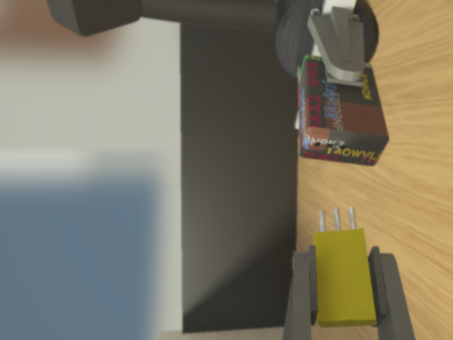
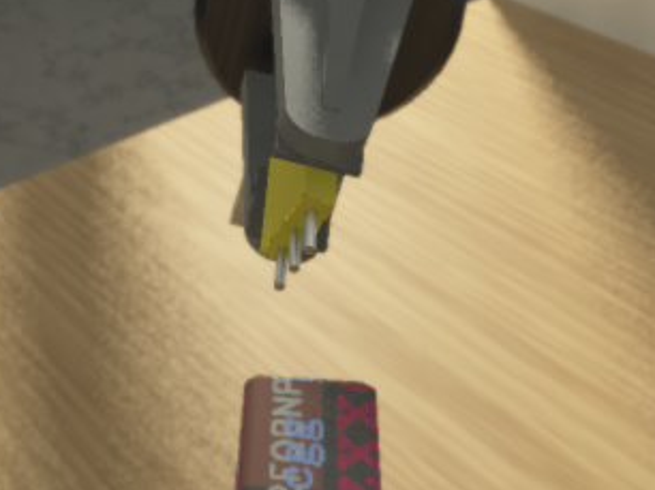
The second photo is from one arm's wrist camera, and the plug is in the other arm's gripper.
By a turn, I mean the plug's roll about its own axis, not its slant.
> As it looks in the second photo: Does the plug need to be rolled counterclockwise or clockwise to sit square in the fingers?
counterclockwise

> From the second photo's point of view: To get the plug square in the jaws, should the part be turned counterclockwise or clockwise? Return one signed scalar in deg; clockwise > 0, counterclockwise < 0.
-13
